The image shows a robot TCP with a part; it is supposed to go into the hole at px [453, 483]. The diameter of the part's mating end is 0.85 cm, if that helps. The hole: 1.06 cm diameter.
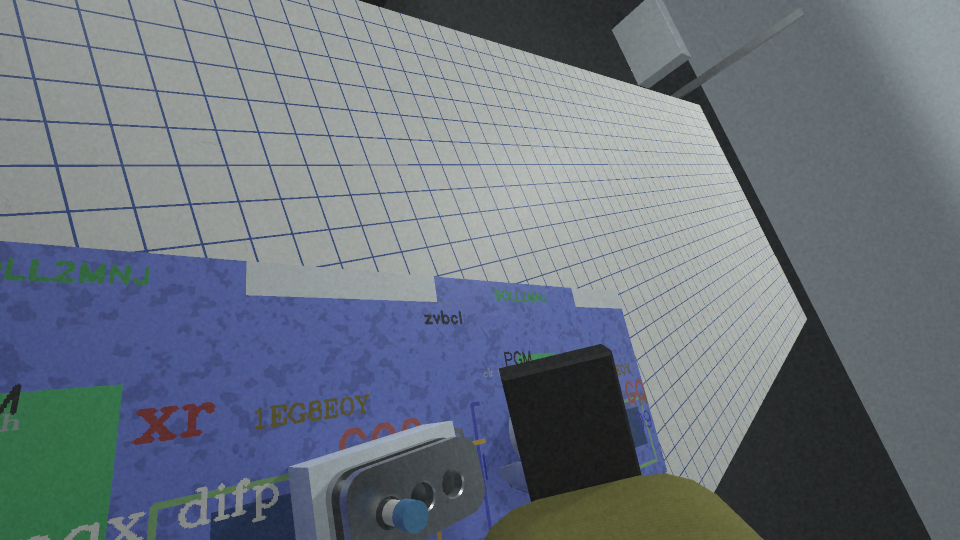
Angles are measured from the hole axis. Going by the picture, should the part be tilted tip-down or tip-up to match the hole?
tip-down
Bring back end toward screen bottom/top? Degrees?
Toward screen top, 10.1°
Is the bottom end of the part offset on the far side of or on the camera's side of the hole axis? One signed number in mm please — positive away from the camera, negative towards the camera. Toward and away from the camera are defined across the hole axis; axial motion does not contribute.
-9
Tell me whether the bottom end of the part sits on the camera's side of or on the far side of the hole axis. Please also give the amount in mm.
9 mm to the camera's side
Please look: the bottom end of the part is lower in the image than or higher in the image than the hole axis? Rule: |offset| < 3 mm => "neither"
Higher
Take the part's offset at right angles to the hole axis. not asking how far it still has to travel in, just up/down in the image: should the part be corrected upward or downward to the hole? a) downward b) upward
a
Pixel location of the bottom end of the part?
(500, 470)
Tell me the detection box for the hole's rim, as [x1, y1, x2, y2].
[443, 469, 462, 497]
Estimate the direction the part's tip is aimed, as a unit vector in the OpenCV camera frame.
[-0.66, 0.15, 0.74]
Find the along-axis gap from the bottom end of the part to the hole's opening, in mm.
43
